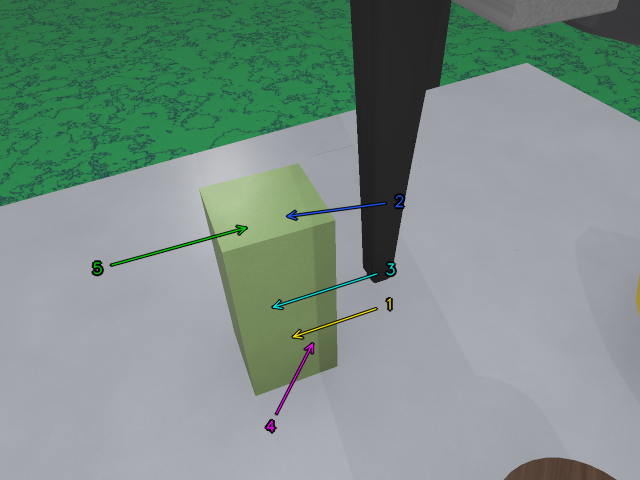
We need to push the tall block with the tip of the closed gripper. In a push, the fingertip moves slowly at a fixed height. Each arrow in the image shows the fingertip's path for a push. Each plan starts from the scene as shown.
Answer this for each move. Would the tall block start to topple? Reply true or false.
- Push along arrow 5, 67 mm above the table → true
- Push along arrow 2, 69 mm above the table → true
